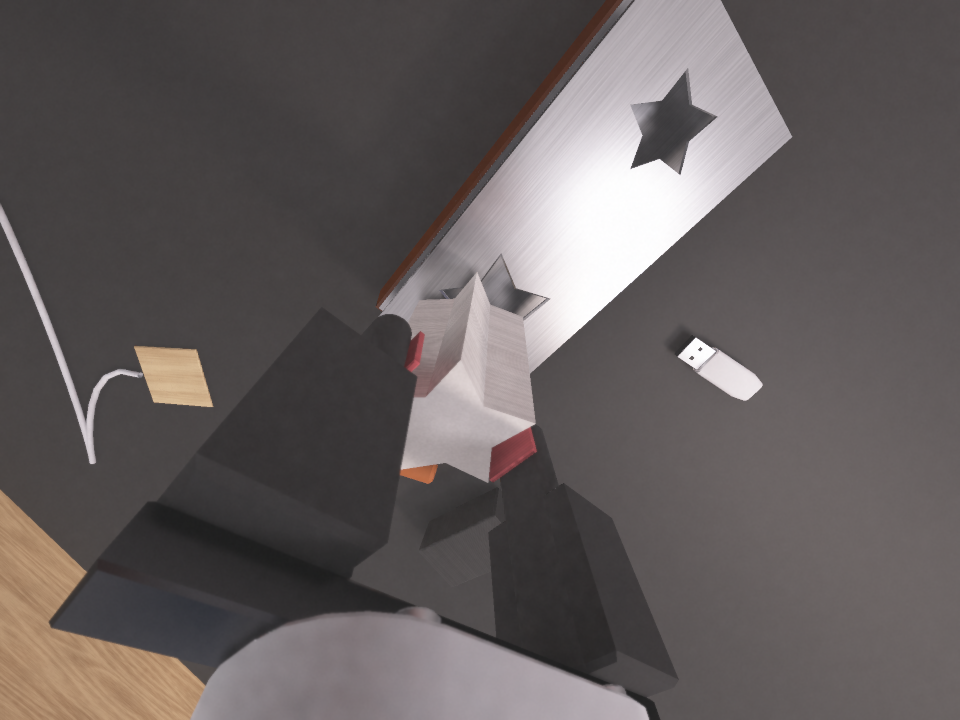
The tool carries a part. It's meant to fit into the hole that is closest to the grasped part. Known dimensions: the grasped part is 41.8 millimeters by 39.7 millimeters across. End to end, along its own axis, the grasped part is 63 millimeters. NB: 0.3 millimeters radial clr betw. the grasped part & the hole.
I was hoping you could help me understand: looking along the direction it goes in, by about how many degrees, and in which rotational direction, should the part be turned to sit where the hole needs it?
3° counterclockwise
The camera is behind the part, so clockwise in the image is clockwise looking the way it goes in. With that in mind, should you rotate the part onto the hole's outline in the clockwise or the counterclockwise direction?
Rotate it in the counterclockwise direction.
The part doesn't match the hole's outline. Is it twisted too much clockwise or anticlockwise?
clockwise
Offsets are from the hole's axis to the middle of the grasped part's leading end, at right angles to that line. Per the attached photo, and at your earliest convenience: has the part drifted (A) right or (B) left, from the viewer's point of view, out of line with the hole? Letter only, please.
B
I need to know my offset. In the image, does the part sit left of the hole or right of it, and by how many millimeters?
Left of it, 10.7 mm
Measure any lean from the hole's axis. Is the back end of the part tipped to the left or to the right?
left
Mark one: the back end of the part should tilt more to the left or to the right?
right
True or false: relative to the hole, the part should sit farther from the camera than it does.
False
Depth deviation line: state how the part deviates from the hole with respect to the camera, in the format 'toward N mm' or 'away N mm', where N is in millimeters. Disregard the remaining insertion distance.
away 2.3 mm
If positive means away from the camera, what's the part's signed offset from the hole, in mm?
+2.3 mm
